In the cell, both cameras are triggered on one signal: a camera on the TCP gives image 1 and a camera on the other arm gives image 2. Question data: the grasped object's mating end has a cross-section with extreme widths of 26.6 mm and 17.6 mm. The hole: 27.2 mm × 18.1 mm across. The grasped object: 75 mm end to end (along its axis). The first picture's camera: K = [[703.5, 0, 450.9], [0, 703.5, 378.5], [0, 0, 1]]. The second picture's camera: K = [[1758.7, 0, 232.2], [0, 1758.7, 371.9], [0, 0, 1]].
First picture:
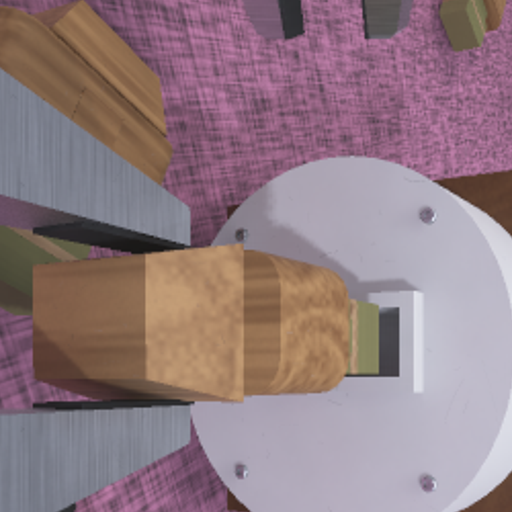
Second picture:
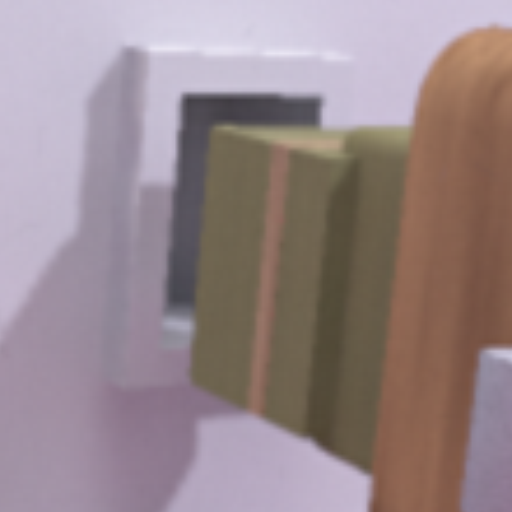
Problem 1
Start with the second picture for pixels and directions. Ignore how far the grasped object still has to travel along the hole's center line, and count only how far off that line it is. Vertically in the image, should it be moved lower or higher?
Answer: Higher
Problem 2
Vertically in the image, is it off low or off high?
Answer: Low
